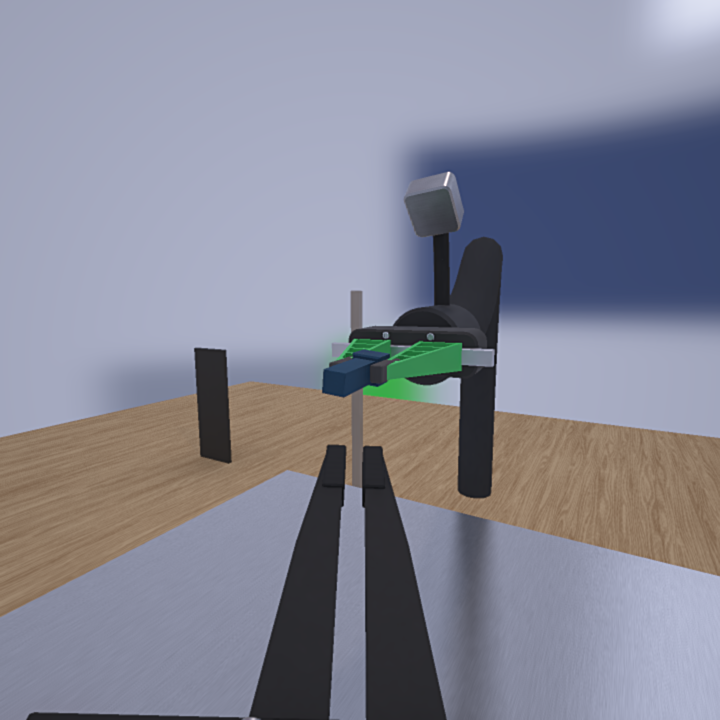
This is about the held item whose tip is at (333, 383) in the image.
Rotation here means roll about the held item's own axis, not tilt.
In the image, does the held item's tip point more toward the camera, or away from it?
toward
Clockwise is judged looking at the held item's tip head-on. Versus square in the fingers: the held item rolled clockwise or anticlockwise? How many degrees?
6 degrees clockwise
